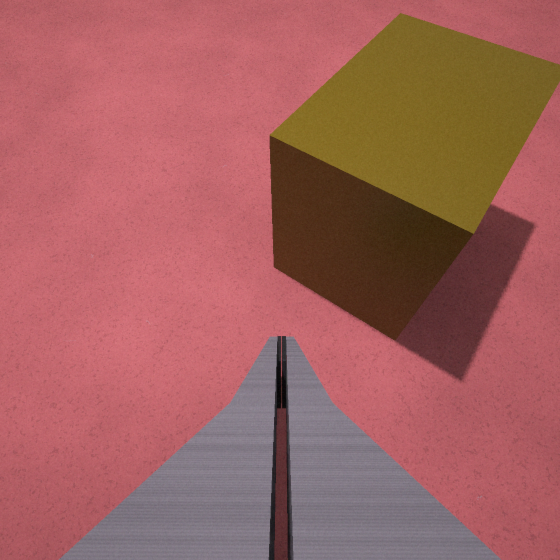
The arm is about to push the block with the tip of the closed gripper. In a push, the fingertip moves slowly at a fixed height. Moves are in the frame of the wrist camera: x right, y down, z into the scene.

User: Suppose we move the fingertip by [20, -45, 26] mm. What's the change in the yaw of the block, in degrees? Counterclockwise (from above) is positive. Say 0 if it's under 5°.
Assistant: -16
